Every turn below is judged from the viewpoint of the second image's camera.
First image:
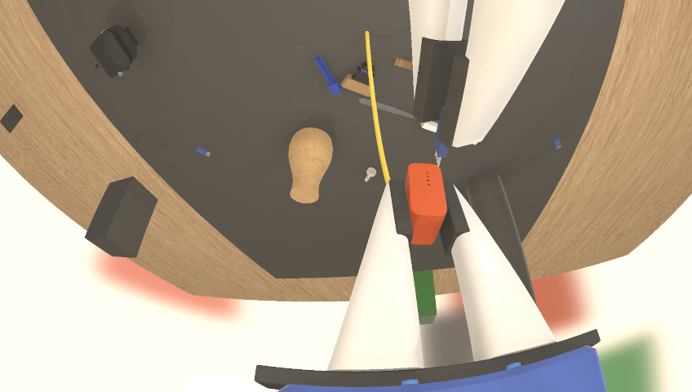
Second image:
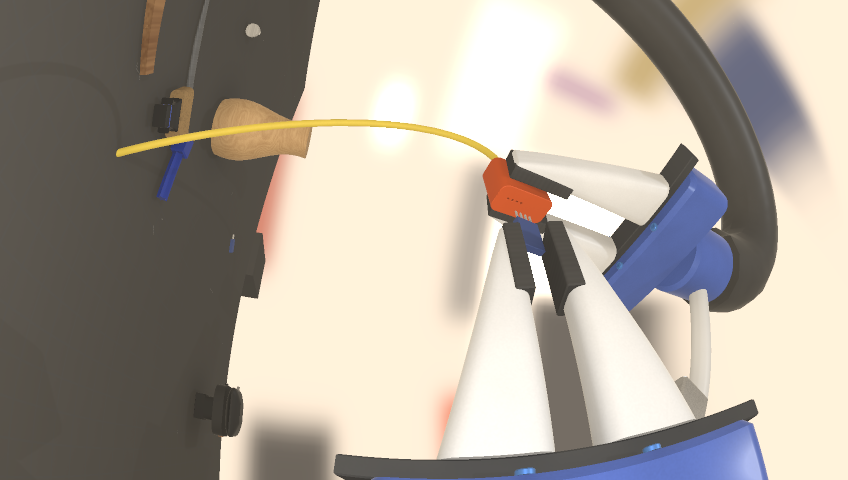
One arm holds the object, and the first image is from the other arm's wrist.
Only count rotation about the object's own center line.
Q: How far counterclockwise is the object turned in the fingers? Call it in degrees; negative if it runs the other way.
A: -28.0
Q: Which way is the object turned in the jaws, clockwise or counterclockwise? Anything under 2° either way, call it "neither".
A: clockwise
